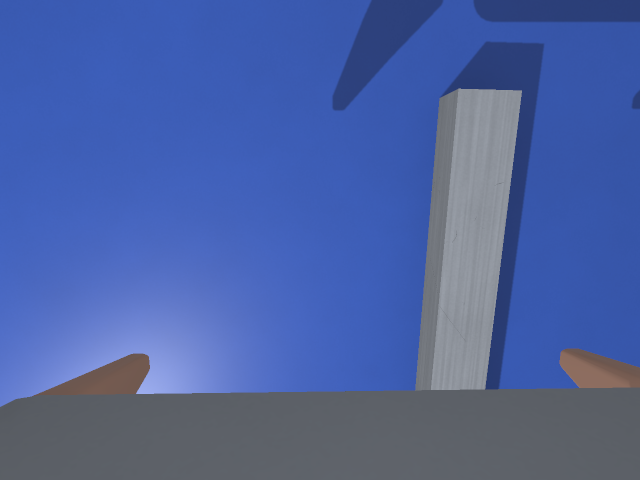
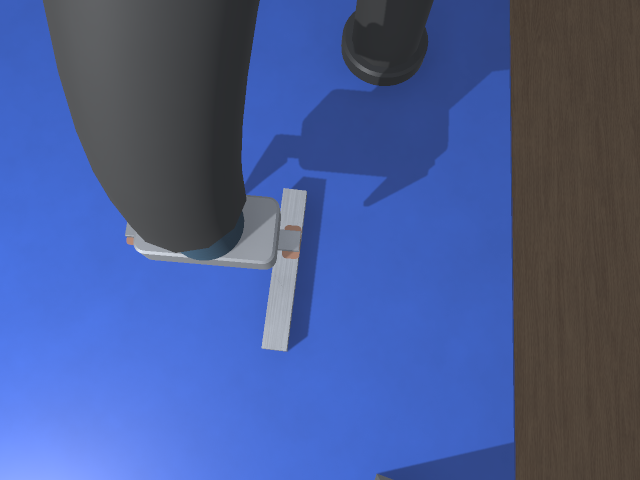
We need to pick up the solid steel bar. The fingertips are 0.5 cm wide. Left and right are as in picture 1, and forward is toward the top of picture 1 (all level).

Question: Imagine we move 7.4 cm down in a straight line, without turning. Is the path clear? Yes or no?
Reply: No
